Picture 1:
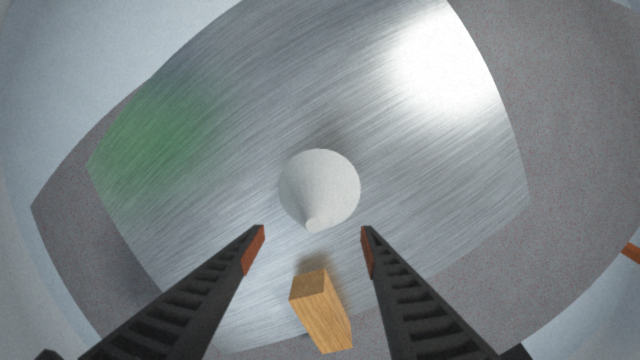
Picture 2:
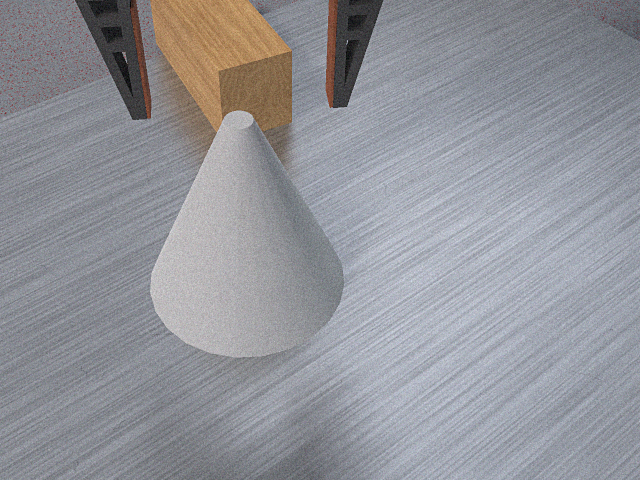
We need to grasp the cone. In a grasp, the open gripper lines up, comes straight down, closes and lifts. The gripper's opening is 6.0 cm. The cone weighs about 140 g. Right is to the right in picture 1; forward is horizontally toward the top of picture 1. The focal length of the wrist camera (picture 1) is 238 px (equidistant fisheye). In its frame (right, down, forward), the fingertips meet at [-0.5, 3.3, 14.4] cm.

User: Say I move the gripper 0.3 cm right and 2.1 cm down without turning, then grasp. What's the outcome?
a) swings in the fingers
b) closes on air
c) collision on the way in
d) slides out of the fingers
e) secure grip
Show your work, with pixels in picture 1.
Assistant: Open fingertips: [276, 220] and [361, 221]
Their height above the table: 6.6 cm
Way in: clear.
The fingers overlap it by 1.7 cm from their tips.
Width at the pads: 2.3 cm
Once gripped, the pads press on it about 25° from head-on.
Weight: about 140 g
Center of mass: [317, 197], 0.4 cm horizontally from the middle of where it's gripped
The pads can hold that.
Answer: e
